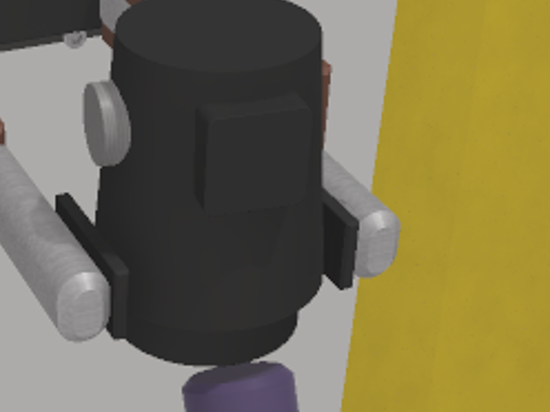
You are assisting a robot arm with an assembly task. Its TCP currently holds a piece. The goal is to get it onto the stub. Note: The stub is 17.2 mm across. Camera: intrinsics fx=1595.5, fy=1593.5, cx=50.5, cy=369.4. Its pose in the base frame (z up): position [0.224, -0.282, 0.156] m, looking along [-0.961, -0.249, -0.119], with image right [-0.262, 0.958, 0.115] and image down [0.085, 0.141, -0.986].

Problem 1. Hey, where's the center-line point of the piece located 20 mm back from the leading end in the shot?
(209, 202)
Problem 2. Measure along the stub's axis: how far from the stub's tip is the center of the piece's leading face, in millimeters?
8.5 mm
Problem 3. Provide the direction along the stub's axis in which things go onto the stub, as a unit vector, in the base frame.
[-0.12, 0.25, -0.96]
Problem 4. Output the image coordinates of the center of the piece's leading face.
(203, 314)
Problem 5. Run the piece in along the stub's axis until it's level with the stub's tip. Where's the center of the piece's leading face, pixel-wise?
(211, 367)
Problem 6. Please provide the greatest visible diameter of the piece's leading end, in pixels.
187
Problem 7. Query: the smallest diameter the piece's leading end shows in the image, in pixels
102
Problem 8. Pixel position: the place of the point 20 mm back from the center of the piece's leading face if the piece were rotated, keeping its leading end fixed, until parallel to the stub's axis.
(185, 187)
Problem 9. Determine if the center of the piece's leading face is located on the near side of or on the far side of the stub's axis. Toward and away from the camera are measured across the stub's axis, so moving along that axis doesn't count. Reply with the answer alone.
Far side
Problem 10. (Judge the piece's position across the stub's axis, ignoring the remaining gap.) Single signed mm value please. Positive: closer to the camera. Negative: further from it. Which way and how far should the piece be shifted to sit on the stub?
7.2
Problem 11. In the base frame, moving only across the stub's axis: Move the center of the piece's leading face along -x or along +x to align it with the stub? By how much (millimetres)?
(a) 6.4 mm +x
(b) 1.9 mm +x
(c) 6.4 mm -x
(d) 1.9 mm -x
a
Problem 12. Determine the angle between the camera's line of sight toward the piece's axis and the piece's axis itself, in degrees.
57
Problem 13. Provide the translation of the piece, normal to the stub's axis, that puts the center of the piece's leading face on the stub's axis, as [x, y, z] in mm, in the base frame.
[6.4, 4.8, 0.4]
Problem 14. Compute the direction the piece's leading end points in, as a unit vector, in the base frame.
[-0.49, -0.02, -0.87]
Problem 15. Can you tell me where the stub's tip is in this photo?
(236, 372)
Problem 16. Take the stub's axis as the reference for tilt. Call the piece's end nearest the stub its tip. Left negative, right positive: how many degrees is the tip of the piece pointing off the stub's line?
-9°
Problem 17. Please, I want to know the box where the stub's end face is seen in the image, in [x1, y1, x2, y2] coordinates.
[189, 361, 283, 383]
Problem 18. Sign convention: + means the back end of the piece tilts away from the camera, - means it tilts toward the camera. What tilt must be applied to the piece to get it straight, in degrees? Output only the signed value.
+25
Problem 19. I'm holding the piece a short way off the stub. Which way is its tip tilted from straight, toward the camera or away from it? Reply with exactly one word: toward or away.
away
